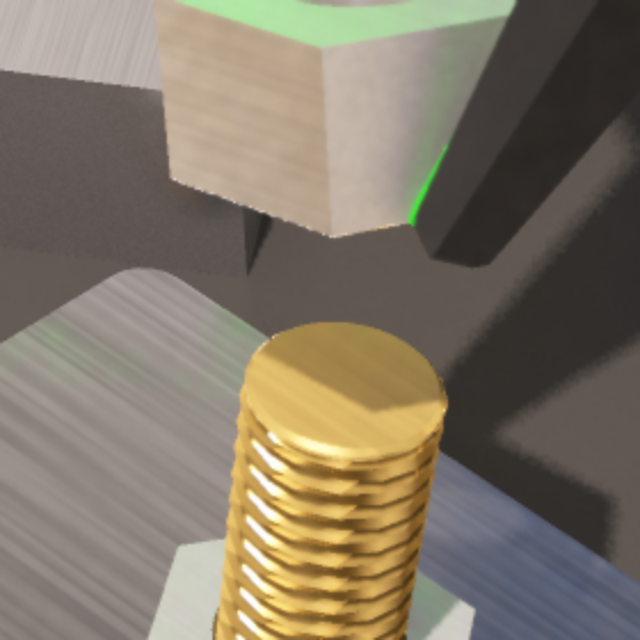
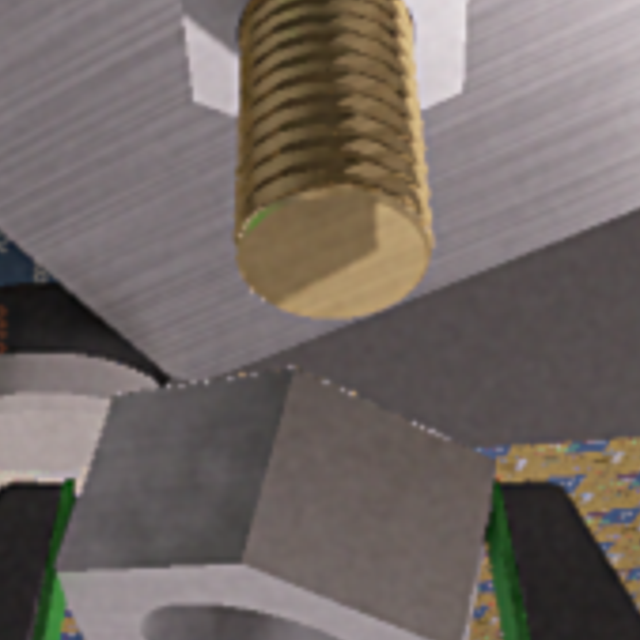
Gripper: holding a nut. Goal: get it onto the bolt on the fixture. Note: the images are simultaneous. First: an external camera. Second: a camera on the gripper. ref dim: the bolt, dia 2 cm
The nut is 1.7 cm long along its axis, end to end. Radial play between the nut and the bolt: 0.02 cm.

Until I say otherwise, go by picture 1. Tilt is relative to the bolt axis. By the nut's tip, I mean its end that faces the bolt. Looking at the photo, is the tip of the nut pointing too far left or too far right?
It's pointing too far right.

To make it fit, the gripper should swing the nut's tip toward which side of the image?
Left

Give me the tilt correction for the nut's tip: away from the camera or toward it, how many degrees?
Away from the camera, 11°

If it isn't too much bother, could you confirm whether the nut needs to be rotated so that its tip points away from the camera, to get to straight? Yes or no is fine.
Yes

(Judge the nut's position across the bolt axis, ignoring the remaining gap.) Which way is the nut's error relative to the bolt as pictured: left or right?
Left

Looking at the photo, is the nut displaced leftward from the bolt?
Yes

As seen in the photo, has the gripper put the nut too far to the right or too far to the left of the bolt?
It has put it too far to the left.

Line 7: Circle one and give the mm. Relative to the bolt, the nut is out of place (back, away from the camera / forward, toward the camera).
Back, away from the camera, 3 mm
